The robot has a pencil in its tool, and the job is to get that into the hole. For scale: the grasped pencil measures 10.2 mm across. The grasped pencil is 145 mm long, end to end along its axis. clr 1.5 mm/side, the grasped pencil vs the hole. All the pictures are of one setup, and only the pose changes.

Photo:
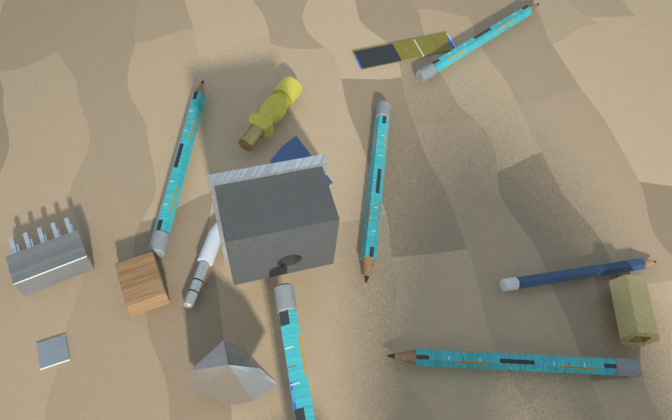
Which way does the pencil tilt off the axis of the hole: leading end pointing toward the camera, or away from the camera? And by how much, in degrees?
4.2° toward
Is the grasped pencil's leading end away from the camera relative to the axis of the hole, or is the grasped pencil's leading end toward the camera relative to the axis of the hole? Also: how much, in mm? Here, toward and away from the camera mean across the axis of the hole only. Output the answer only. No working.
0.7 mm toward
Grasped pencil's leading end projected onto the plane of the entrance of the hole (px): [277, 263]
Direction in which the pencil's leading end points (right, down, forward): [-0.19, -0.88, 0.44]

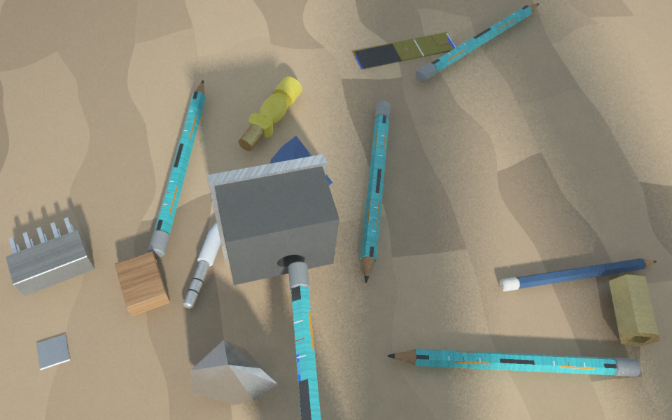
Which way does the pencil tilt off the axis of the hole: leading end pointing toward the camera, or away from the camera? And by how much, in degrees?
1.7° away
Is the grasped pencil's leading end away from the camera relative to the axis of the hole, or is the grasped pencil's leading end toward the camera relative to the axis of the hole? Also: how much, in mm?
1.8 mm toward
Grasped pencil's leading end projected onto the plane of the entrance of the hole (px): [295, 258]
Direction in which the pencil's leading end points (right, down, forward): [-0.11, -0.84, 0.53]

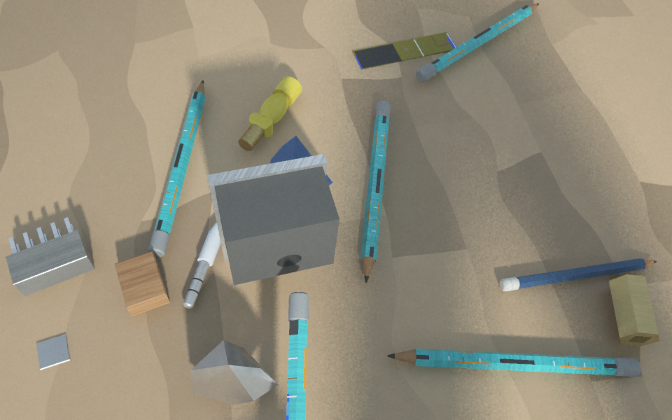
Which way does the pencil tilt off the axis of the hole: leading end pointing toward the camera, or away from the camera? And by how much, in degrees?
5.1° toward
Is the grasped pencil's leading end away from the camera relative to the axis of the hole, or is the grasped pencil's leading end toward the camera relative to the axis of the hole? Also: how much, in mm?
4.1 mm toward
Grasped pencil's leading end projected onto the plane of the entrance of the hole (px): [289, 257]
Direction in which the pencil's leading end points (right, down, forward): [0.00, -0.90, 0.43]

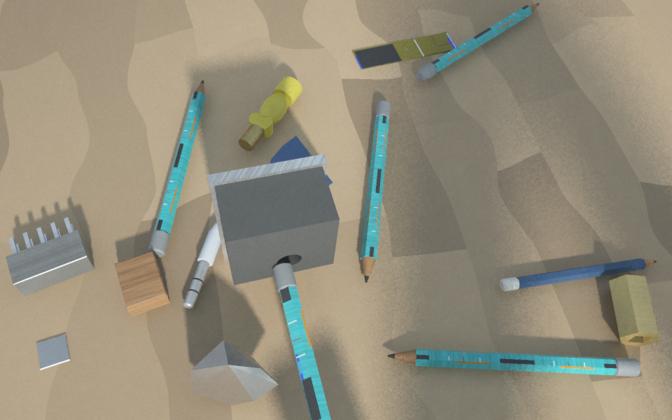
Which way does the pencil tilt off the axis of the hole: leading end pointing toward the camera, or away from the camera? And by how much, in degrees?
1.3° toward
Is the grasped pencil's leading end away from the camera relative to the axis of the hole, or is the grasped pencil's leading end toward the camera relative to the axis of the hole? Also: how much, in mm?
1.6 mm away
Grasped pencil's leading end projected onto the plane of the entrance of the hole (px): [281, 264]
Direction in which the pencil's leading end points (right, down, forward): [-0.27, -0.84, 0.48]

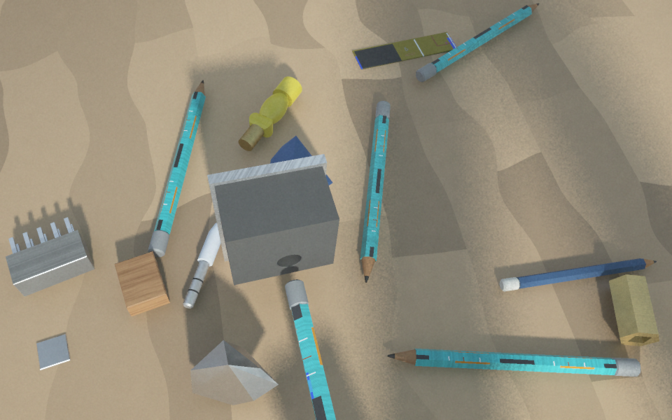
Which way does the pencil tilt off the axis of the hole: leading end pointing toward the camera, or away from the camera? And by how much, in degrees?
1.4° away
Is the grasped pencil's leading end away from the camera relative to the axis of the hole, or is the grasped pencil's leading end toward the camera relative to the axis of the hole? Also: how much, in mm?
4.7 mm away
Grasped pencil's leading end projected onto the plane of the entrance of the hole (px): [289, 265]
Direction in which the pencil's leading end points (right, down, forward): [-0.24, -0.82, 0.52]

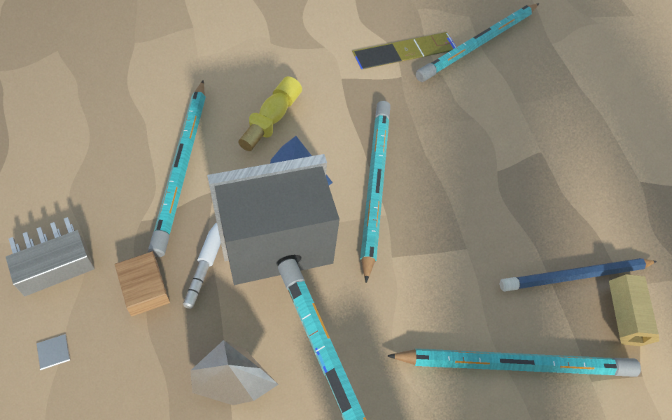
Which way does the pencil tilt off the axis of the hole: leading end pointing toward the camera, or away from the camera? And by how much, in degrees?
0.6° toward
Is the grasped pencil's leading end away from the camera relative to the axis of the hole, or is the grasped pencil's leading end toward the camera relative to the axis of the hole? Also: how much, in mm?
3.6 mm toward
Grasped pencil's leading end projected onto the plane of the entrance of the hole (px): [285, 259]
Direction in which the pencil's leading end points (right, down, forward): [-0.40, -0.79, 0.47]

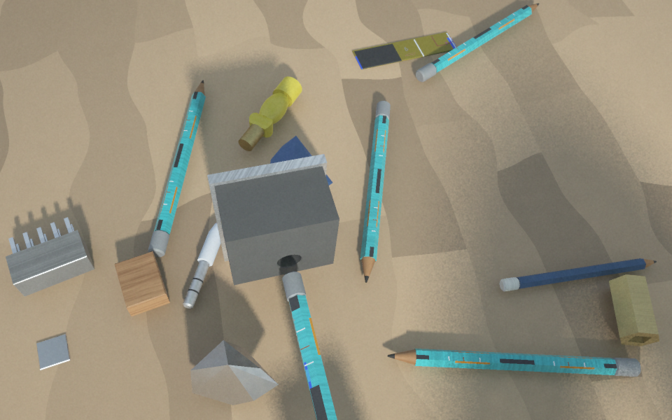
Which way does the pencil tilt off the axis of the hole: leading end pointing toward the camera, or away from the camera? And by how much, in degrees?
3.7° away
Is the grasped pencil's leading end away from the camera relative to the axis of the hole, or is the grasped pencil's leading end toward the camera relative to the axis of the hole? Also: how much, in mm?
2.0 mm away
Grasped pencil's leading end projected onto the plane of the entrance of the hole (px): [288, 263]
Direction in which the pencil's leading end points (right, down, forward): [-0.25, -0.80, 0.55]

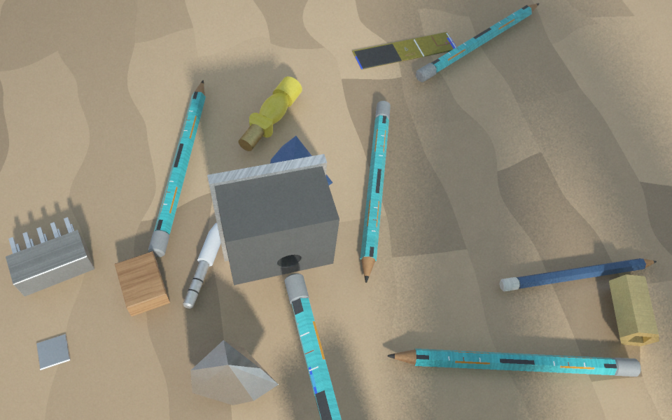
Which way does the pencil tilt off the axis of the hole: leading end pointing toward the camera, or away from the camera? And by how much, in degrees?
0.0°
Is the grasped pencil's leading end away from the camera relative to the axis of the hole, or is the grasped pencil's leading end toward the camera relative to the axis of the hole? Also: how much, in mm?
0.0 mm
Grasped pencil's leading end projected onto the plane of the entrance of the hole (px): [289, 261]
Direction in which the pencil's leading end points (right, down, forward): [-0.27, -0.83, 0.50]
